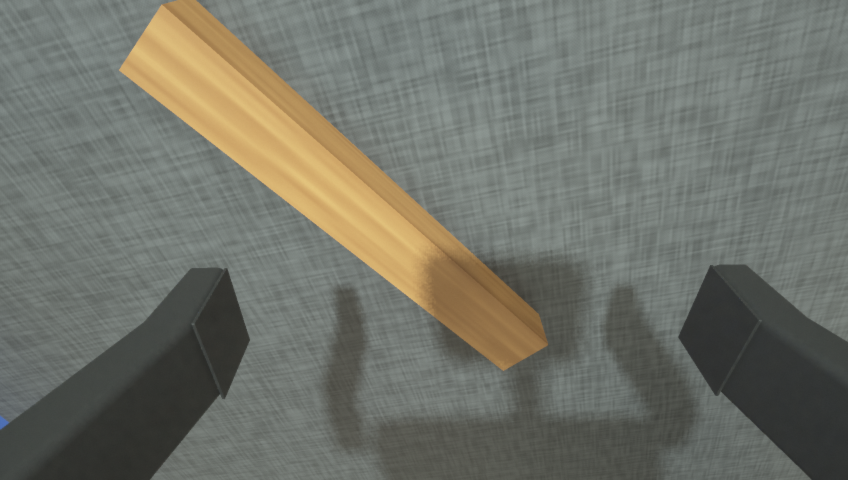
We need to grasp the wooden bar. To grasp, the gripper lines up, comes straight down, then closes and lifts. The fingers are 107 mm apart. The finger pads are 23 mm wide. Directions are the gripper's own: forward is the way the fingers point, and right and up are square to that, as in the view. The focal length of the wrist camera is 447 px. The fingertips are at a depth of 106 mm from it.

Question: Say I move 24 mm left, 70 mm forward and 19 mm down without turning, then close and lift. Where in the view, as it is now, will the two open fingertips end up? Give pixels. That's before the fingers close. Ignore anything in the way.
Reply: (251, 218) and (526, 216)

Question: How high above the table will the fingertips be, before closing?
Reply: 8 mm

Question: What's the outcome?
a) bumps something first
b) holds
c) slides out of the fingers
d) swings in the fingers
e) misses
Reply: b

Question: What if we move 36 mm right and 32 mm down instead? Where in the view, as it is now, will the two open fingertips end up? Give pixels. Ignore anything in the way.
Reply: (396, 392) and (783, 389)

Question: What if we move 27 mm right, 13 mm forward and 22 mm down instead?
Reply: (365, 331) and (736, 329)
